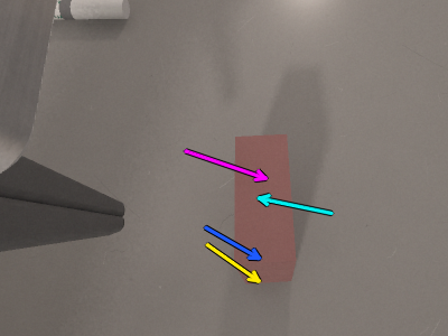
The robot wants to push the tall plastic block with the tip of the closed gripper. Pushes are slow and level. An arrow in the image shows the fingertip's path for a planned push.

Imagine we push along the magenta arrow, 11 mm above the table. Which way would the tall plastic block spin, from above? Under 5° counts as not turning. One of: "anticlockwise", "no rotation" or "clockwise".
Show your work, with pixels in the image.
The push goes from (186, 151) to (265, 178).
In the image, it goes mostly right.
The center of mass is at (265, 213). Projected to the push's height, it's at (266, 223).
The push's line passes above the center of mass.
Pushing right, above the center of mass, turns it clockwise.
Answer: clockwise
